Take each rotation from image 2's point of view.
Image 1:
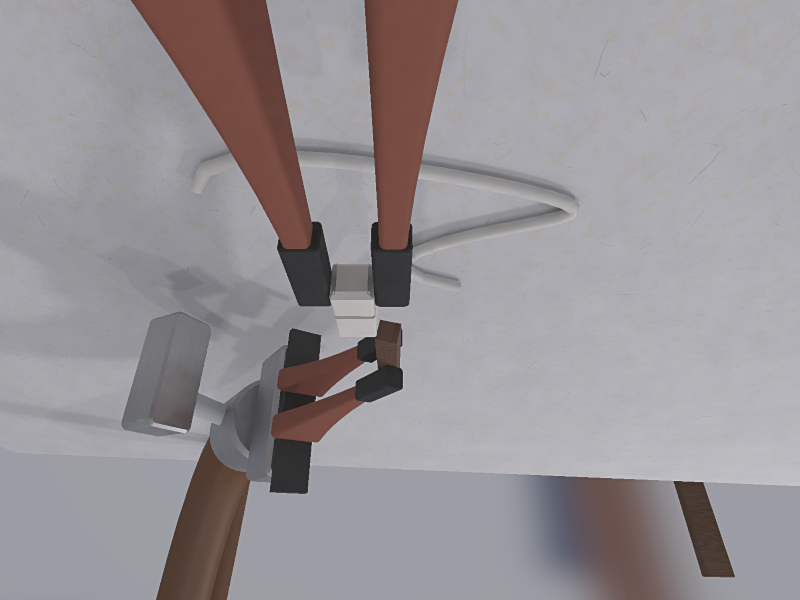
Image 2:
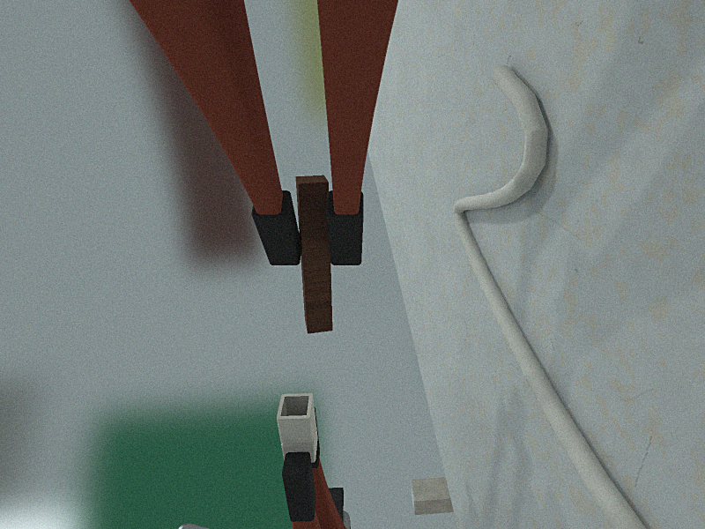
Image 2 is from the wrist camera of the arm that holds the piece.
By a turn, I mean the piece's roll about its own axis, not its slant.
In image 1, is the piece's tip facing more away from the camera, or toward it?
toward

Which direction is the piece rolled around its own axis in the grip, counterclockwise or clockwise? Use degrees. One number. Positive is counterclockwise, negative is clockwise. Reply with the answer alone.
+12

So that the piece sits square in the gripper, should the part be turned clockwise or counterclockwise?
clockwise
